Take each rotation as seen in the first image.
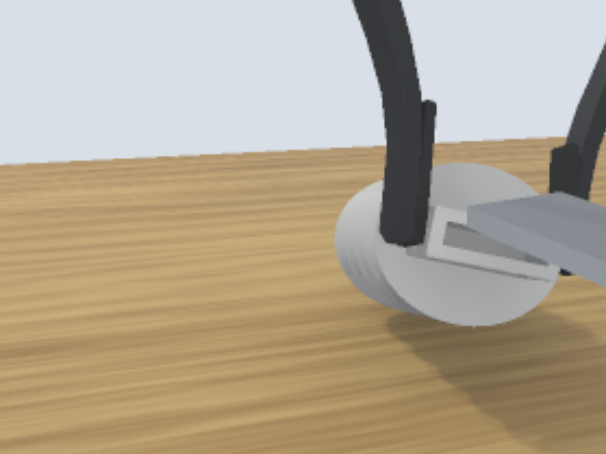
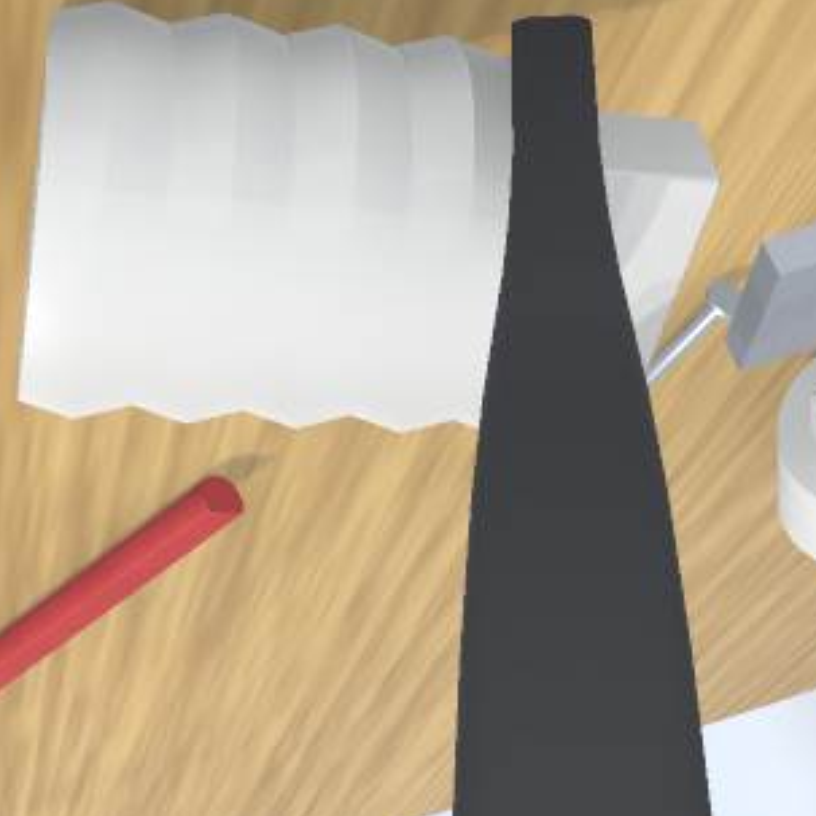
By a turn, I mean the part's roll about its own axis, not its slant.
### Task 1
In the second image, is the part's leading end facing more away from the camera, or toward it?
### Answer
away

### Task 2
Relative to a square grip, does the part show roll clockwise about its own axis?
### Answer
yes
